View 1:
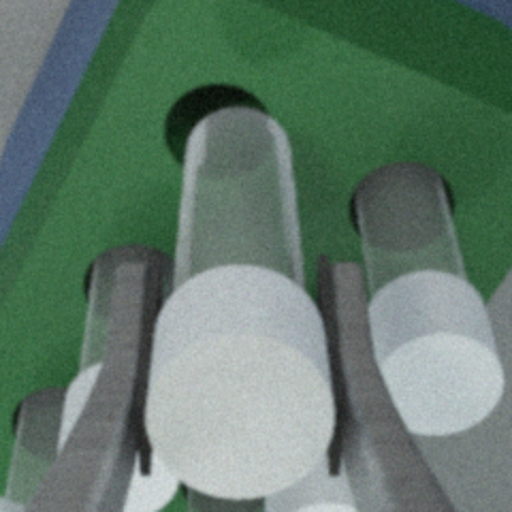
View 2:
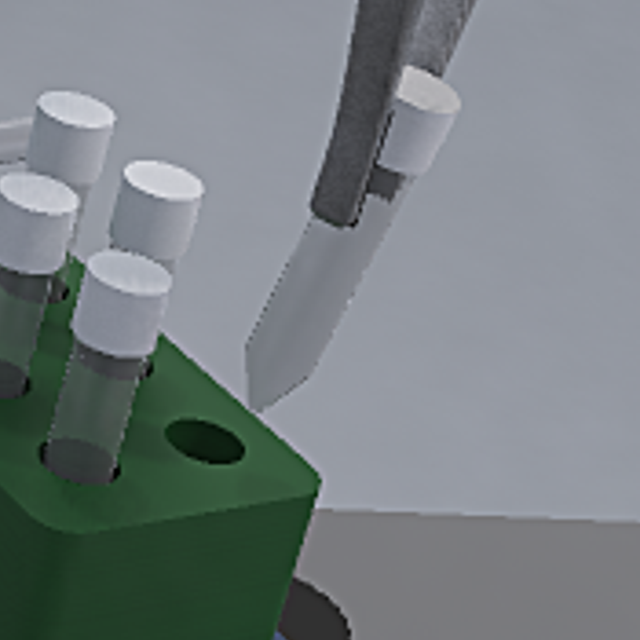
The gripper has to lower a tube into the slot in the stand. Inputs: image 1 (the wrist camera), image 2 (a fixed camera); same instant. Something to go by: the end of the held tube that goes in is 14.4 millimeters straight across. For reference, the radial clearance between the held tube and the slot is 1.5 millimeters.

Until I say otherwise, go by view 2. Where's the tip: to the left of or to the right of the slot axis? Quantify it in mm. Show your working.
Tip at [254, 406], slot at [204, 441]
Gap along the axis ≈ 14.5 mm
Pushed straight in, it lands at [236, 465]
Its miss has a component of 37.6 px to the right
Scale that way ≈ 4.87 px/mm
Offset = 37.6 / 4.87 = 7.7 mm
=> Right, 7.7 mm
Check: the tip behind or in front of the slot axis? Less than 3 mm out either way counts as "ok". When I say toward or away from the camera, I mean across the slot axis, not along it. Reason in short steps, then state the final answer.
View 2: tip at [254, 406], slot at [204, 441]
View 1: tip at [238, 125], slot at [218, 131]
Let g be the gap along the axis, d the offset away from view 2's camera, and s the offset to the right in view 2
s ≈ 7.7 mm
In view 2 it looks 9.9 mm out along the axis: 0.87 g + 0.49 d = 9.9
In view 1 it looks 2.9 mm across the axis (right is positive): -0.94 d - 0.33 s = 2.9
Solving: g = 14.6 mm, d = -5.8 mm
=> In front
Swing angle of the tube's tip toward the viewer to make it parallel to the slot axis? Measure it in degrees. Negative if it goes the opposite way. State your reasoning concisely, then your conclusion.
If it were straight, the tube would be seen about 62° from end-on
It's seen about 60° from end-on
Its rear end leans 62 - 60 = 2° toward the viewer, so its tip points away from the viewer
=> +2
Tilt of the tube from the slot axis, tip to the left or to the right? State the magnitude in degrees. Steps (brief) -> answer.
Tip at [254, 406]
50 mm back along its center line: [353, 214]
If it were straight, that would be at [316, 195]
The difference has a component of 40.7 px to the right
At about 5.13 px/mm, that's 40.7 / 5.13 = 7.9 mm
Its rear end leans asin(7.9 / 50) = 9° that way, so its tip points to the left
=> Left, 9°
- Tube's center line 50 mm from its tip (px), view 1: [239, 273]
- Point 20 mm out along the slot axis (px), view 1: [218, 198]
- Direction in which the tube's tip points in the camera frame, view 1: [0.00, -0.32, 0.95]
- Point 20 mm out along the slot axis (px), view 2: [228, 360]
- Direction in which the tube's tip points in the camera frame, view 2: [-0.31, 0.83, 0.47]
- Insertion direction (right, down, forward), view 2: [-0.18, 0.90, 0.40]
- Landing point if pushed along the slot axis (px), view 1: [237, 80]
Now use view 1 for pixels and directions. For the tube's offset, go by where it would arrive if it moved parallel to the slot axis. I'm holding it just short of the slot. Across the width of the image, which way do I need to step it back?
To the left.
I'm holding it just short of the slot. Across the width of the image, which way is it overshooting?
To the right.
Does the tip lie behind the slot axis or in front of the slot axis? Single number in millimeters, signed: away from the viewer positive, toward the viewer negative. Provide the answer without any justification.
-9.2
